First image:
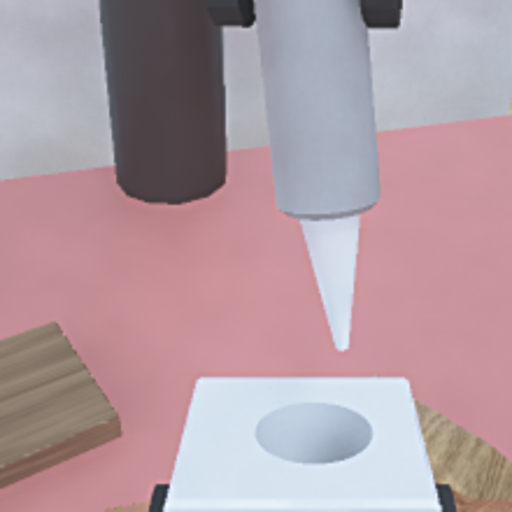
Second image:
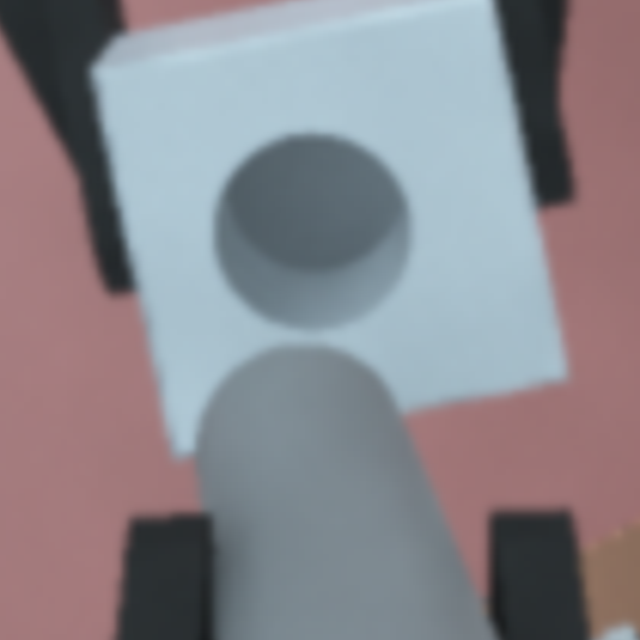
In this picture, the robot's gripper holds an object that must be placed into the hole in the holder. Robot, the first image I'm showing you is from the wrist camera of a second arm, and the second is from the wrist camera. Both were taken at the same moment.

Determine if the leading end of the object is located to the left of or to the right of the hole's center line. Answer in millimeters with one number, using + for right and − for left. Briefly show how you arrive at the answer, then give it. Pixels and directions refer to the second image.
Tip at (277, 357), hole at (312, 232)
Gap along the axis ≈ 8.1 mm
Pushed straight in, it lands at (280, 325)
Its miss has a component of 32.0 px left
Scale that way ≈ 14.17 px/mm
Offset = 32.0 / 14.17 = 2.3 mm
Answer: -2.3

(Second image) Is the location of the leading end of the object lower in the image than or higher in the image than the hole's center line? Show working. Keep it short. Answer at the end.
Tip at (277, 357), hole at (312, 232)
Gap along the axis ≈ 8.1 mm
Pushed straight in, it lands at (280, 325)
Its miss has a component of 93.7 px toward the bottom of the picture
Scale that way ≈ 14.06 px/mm
Offset = 93.7 / 14.06 = 6.7 mm
Answer: lower

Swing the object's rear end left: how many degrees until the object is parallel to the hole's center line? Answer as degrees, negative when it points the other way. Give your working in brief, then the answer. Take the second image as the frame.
Tip at (277, 357)
30 mm back along its center line: (318, 514)
If it were straight, that would be at (261, 511)
The difference has a component of 56.5 px right
At about 18.65 px/mm, that's 56.5 / 18.65 = 3.0 mm
Its rear end leans asin(3.0 / 30) = 6° that way, so its tip points left
Answer: 6
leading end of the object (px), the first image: (342, 347)
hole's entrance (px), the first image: (313, 431)
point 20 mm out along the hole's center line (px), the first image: (314, 273)
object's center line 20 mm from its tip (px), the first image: (327, 191)
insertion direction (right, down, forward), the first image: [0.00, 0.96, 0.27]
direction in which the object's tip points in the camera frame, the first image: [0.10, 0.96, 0.24]
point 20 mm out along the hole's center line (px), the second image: (308, 303)
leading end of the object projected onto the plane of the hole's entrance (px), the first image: (341, 406)
